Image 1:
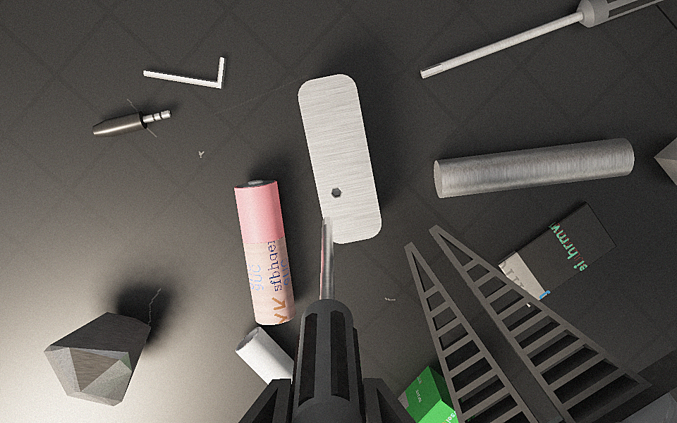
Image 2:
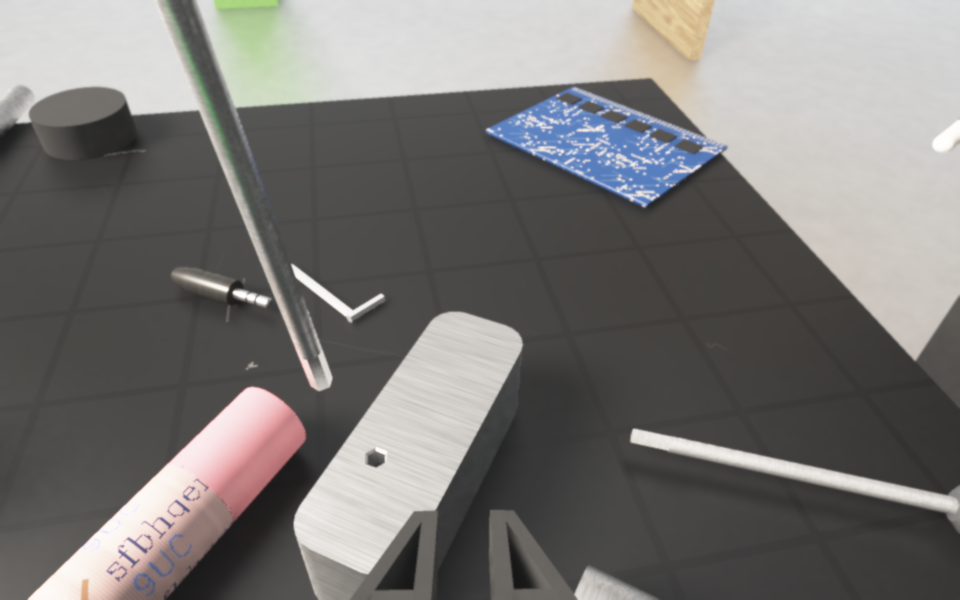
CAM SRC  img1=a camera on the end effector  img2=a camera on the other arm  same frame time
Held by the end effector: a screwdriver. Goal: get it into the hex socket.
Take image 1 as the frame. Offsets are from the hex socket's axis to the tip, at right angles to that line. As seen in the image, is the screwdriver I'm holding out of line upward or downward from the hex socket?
downward
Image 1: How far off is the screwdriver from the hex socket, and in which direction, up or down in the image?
7.0 mm down
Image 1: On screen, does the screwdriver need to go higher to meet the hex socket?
Yes
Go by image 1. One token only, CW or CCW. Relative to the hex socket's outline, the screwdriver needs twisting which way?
CCW
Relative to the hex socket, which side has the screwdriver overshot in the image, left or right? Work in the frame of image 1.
Left
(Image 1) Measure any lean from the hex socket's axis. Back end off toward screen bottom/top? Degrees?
Toward screen bottom, 7°
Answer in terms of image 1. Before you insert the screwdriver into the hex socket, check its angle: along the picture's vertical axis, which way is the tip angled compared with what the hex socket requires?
Up
